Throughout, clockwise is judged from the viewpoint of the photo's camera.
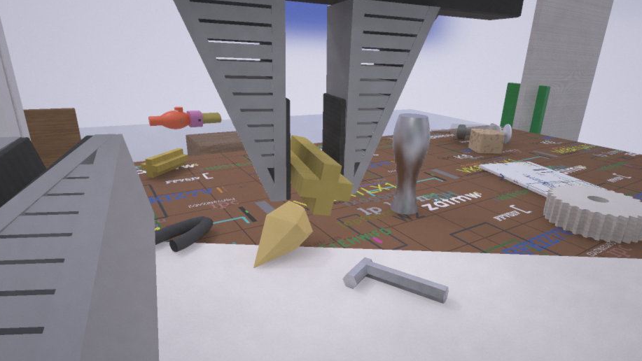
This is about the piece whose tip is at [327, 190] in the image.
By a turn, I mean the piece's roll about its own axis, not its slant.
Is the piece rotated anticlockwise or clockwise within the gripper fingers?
Clockwise
